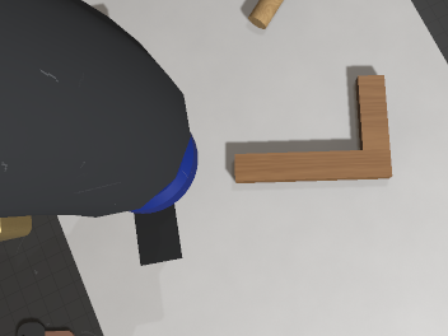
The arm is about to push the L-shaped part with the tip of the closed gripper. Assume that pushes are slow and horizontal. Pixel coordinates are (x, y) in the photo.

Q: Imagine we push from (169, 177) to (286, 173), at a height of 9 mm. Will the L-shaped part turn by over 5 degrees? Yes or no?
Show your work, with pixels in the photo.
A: In the photo, it goes mostly right.
The center of mass is at (332, 148).
The push's line passes below the center of mass.
Pushing right, below the center of mass, turns it counterclockwise.
Answer: Yes
